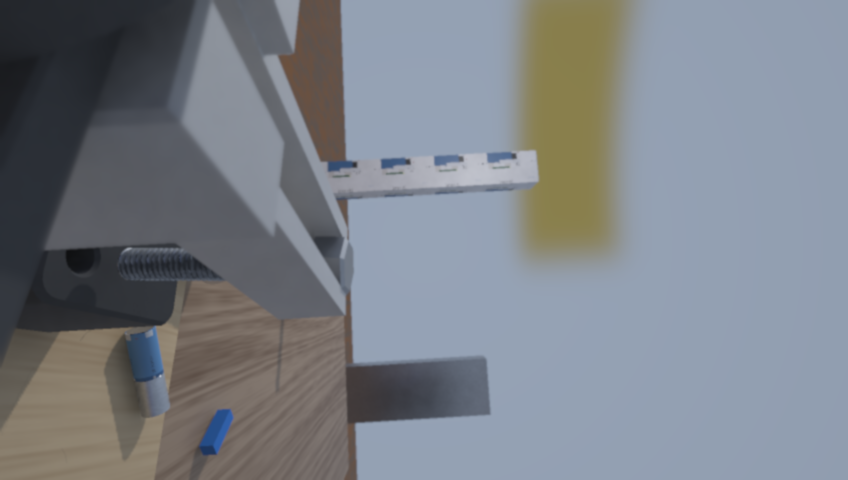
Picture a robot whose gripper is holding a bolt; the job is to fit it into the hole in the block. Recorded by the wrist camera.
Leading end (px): (128, 263)
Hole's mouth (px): (84, 255)
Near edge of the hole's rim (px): (68, 256)
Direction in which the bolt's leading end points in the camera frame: [-1.00, -0.01, 0.02]
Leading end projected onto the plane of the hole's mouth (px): (106, 265)
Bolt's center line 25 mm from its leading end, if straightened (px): (197, 259)
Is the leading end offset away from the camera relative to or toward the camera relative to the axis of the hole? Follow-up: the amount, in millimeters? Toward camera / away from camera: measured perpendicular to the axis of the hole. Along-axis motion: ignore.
9.7 mm away
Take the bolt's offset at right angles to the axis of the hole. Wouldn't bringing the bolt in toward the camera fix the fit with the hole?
Yes
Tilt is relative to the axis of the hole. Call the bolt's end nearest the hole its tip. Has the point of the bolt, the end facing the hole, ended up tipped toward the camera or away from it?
Away from it
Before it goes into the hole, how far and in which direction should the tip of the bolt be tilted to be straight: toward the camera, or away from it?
2° toward the camera
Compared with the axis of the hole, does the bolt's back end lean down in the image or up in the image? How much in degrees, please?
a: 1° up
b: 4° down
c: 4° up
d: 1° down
b
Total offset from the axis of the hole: 10.3 mm
